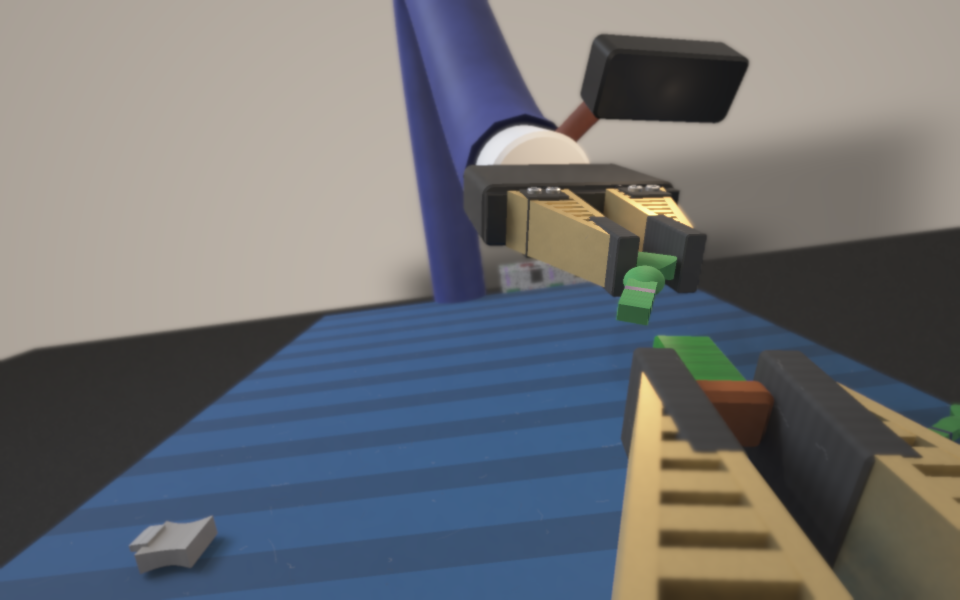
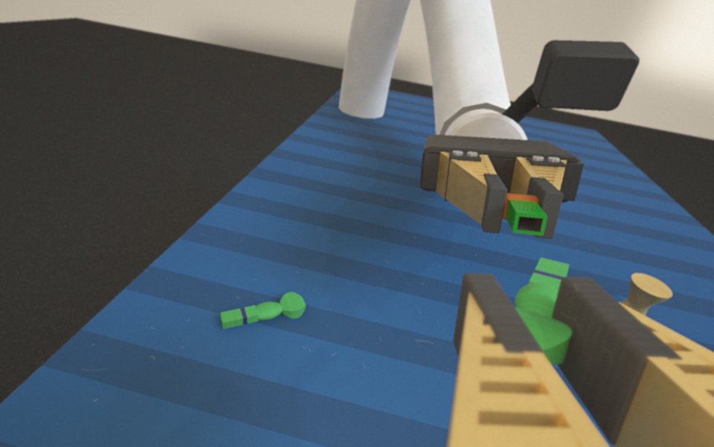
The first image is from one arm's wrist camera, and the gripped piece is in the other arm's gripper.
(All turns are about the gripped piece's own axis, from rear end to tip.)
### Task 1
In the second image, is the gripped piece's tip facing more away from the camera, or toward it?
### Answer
Away
